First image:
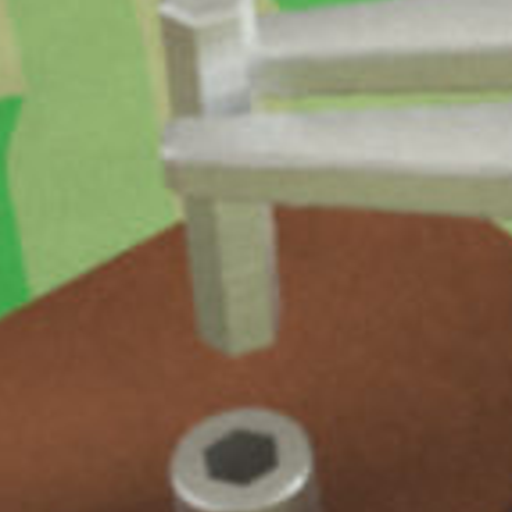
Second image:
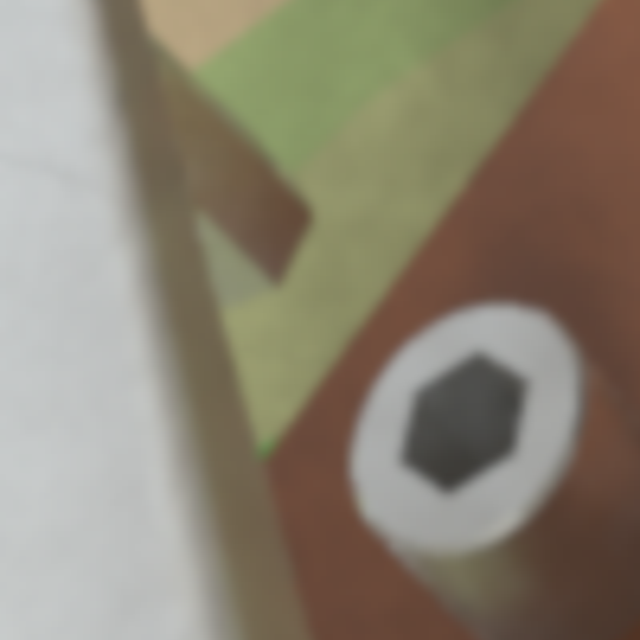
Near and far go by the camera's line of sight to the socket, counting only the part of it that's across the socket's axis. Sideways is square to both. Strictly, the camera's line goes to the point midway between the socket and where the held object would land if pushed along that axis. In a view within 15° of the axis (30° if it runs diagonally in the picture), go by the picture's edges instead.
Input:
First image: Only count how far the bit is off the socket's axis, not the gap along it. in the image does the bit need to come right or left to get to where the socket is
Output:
left
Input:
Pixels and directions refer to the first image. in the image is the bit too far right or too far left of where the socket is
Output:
too far right
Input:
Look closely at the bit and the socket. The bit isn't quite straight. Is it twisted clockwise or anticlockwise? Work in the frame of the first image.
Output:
clockwise
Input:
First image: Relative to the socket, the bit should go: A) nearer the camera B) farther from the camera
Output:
B
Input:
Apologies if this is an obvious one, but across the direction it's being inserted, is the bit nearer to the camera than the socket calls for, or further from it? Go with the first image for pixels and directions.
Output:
nearer
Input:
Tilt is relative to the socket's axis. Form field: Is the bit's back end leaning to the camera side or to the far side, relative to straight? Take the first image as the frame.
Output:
The back end leans 2° to the camera side.
